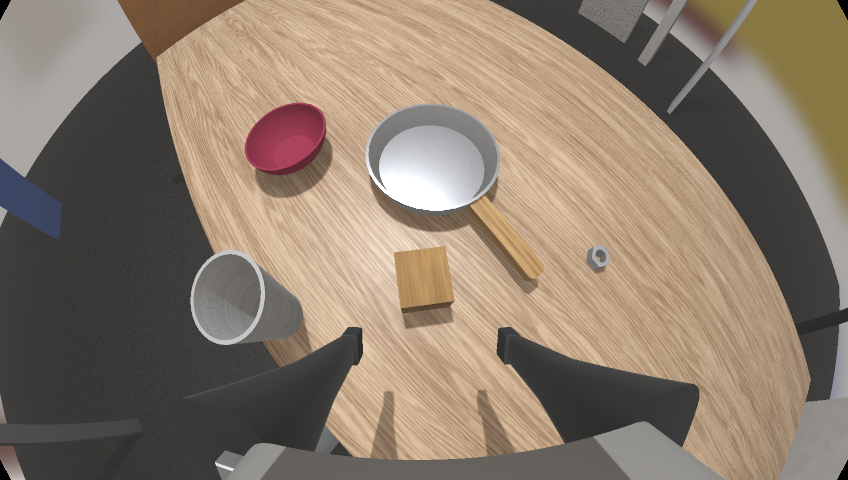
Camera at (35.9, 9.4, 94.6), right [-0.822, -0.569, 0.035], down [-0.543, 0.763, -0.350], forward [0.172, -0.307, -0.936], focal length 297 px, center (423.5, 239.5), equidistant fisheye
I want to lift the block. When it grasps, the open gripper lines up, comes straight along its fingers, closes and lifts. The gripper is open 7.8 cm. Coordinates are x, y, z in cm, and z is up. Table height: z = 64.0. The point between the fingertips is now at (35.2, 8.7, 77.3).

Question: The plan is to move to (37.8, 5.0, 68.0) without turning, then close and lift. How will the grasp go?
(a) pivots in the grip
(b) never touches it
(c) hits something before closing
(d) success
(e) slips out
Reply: d

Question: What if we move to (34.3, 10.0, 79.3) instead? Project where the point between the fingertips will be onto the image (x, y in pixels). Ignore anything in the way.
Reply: (432, 372)

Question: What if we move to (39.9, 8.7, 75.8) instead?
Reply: (368, 299)

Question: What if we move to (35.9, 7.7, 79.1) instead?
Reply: (431, 320)

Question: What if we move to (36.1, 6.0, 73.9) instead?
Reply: (438, 304)

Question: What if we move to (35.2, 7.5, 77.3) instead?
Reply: (441, 327)

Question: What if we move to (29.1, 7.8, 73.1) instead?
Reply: (502, 377)

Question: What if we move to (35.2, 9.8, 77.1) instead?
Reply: (419, 359)

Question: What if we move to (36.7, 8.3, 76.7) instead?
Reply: (412, 323)
